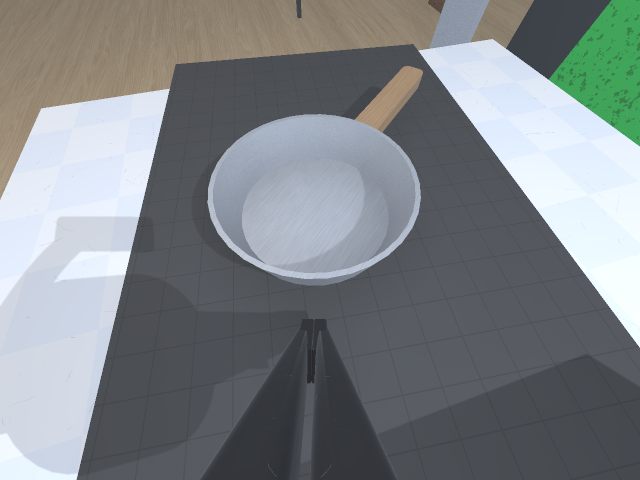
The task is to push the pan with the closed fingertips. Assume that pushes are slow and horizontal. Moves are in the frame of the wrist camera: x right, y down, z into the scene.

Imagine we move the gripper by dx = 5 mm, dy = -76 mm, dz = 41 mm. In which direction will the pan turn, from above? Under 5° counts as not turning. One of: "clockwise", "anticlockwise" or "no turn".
no turn
